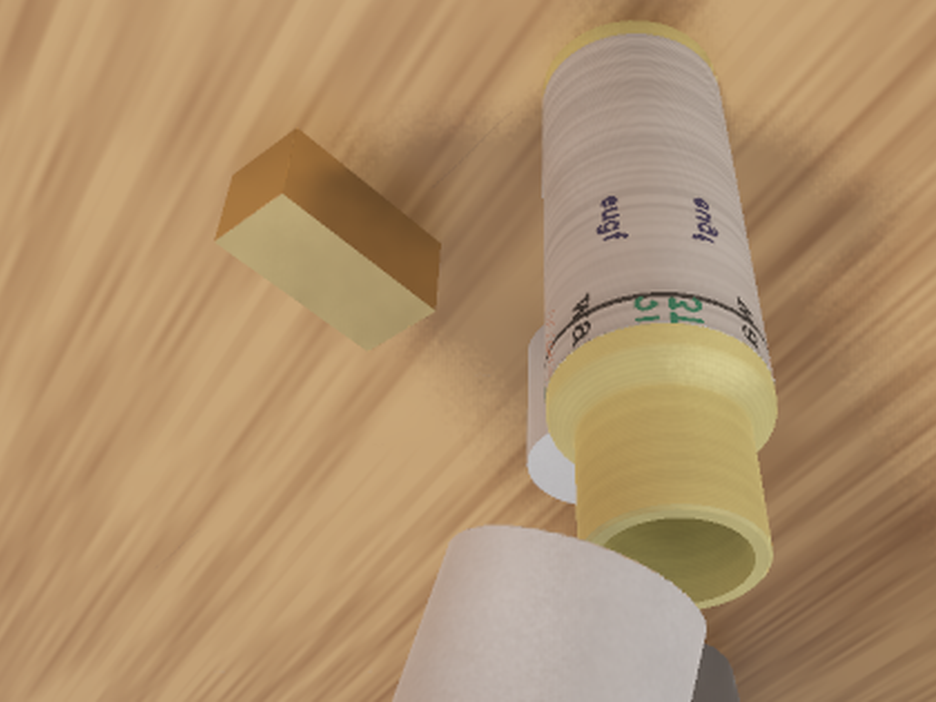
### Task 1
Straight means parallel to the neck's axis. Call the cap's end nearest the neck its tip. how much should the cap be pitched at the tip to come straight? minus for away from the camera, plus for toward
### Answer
-9°
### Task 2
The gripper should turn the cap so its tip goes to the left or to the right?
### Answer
So the tip goes to the left.
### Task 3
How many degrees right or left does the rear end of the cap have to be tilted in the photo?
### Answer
18° right.
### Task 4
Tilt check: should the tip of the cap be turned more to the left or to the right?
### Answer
left
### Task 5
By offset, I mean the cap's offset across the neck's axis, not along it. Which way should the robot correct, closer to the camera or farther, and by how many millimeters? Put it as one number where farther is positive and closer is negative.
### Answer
+14.3 mm
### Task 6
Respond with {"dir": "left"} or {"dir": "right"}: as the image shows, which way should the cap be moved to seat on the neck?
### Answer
{"dir": "right"}
